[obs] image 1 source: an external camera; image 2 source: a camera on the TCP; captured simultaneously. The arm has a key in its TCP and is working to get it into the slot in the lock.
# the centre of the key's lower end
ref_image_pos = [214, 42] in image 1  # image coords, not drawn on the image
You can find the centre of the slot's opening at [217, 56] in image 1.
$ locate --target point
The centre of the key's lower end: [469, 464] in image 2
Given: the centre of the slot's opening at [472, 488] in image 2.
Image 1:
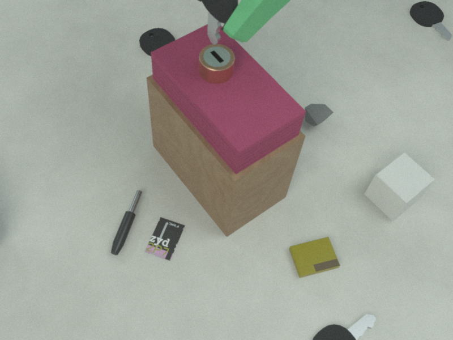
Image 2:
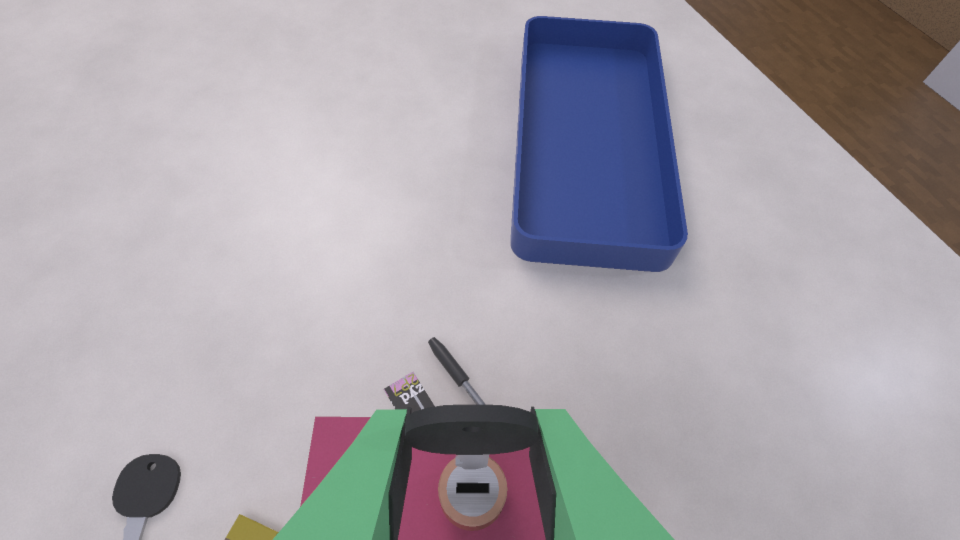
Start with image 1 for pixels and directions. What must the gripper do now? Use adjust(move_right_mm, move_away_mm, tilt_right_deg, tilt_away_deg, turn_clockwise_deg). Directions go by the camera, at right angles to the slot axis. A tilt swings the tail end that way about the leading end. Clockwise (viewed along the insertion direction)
adjust(2.1, 3.0, 0, 0, 1)
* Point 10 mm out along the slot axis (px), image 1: [217, 43]
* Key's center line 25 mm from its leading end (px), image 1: [216, 5]
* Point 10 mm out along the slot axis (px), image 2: [473, 481]
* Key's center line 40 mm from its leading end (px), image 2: [472, 422]
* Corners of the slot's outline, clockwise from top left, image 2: [456, 482], [489, 482], [489, 493], [456, 493]
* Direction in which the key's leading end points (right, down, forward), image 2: [-0.03, 0.52, 0.85]
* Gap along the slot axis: 14 mm
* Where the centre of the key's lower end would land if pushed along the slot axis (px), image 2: [469, 475]
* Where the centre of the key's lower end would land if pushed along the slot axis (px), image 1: [213, 60]

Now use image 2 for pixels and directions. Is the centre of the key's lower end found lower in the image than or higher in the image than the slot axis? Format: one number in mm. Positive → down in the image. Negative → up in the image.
-3

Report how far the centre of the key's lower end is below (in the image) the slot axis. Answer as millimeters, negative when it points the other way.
-3

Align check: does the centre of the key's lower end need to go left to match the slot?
No
